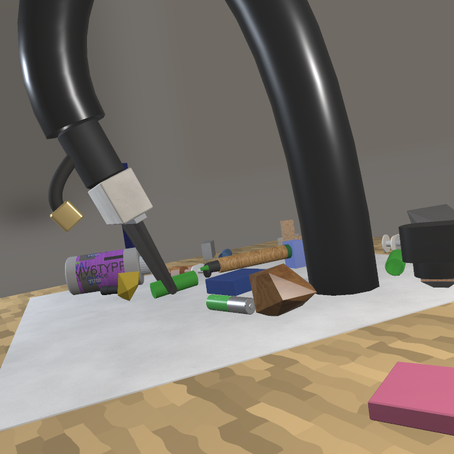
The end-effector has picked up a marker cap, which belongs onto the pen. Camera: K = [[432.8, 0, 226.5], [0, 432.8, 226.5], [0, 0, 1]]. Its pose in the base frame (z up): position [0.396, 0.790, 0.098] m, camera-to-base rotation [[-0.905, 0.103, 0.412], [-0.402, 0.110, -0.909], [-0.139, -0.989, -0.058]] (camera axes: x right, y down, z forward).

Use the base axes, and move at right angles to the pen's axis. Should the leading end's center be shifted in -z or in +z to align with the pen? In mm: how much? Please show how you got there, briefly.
Move down in the image ≈ -8.5 mm, along [-0.12, 0.11, -0.99]
Move away from the camera ≈ 0.9 mm, along [0.74, -0.65, -0.16]
z: -8.5 × -0.99 + 0.9 × -0.16 = 8.3 mm
Final answer: +z, 8.3 mm

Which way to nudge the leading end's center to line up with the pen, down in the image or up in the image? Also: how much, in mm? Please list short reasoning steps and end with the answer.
Leading end at [195, 277], pen at [200, 269]
Gap along the axis ≈ 9.5 mm
Pushed straight on, it lands at [202, 276]
Its miss has a component of 7.1 px down in the image
Scale that way ≈ 0.84 px/mm
Offset = 7.1 / 0.84 = 8.5 mm
Final answer: up, 8.5 mm

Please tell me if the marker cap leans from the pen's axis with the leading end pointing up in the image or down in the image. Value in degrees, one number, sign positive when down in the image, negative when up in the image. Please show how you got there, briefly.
Leading end at [195, 277]
50 mm back along its center line: [155, 290]
If it were straight, that would be at [154, 286]
The difference has a component of 3.6 px down in the image
At about 0.89 px/mm, that's 3.6 / 0.89 = 4.0 mm
Its tail end leans asin(4.0 / 50) = 5° that way, so its leading end points up in the image
Final answer: -5

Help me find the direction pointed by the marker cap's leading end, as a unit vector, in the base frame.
[-0.62, -0.78, 0.08]

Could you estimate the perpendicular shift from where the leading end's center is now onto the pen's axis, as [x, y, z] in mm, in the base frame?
[1.7, -1.5, 8.2]

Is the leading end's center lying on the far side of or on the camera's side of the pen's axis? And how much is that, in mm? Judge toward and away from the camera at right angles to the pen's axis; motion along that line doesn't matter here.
Unclear from this view: probably between 9.0 mm to the camera's side and 6.0 mm to the far side. A closer look or another angle would help.
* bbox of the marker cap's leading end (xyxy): [191, 270, 198, 285]
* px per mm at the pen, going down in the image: 0.8
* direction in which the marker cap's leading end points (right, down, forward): [0.87, -0.23, 0.45]
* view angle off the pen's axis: 70°
